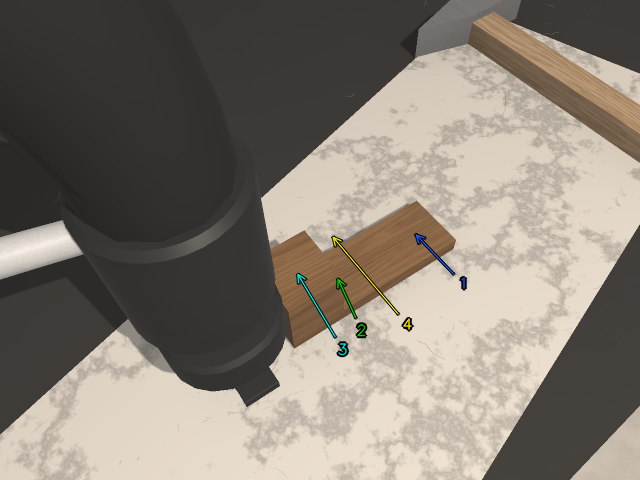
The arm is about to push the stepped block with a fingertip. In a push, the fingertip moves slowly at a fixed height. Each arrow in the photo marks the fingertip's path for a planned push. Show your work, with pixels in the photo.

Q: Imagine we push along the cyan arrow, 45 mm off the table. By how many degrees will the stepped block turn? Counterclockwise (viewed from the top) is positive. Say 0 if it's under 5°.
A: Center of mass: (331, 277)
Path: (335, 336) to (297, 274)
Looking along the push, its line passes 24 mm left of the center of mass.
Pushing on the left turns it clockwise.
Answer: -19
